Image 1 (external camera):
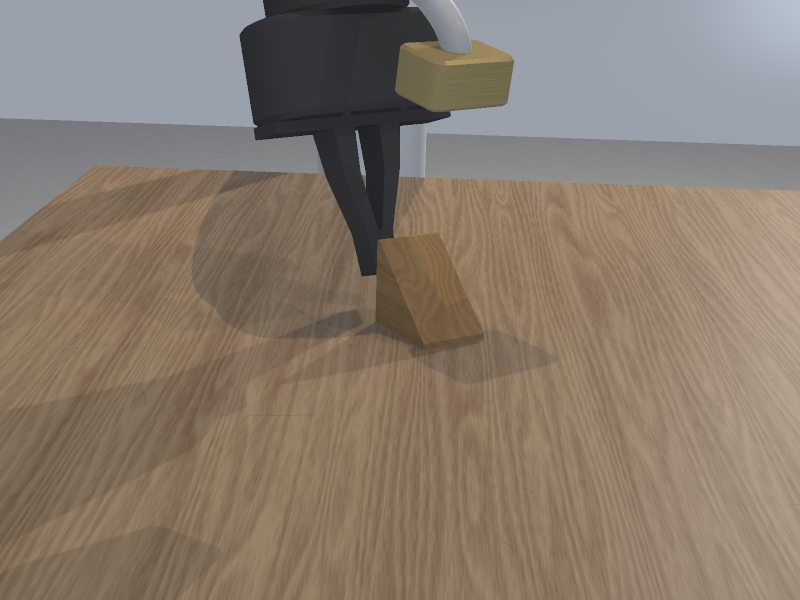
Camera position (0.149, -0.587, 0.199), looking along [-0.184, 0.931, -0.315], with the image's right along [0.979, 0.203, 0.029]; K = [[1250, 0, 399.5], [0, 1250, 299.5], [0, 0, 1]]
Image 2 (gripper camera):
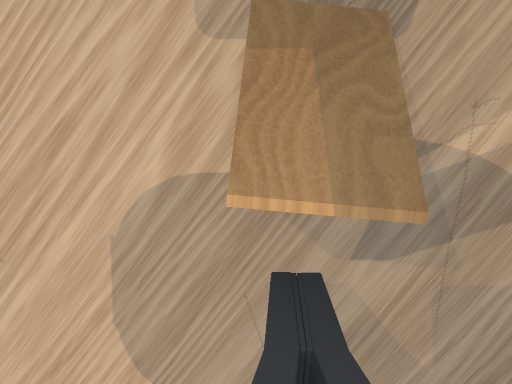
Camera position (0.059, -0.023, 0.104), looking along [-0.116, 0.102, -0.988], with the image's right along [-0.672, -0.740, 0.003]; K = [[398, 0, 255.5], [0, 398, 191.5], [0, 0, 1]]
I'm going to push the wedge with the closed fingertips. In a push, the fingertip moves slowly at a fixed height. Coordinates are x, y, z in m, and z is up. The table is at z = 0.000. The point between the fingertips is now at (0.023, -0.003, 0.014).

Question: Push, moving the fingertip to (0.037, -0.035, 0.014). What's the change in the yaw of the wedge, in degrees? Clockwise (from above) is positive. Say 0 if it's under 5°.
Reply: -21

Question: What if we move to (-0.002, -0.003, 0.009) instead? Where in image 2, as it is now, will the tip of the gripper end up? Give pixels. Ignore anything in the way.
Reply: (356, 356)

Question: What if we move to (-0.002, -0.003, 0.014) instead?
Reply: (363, 370)
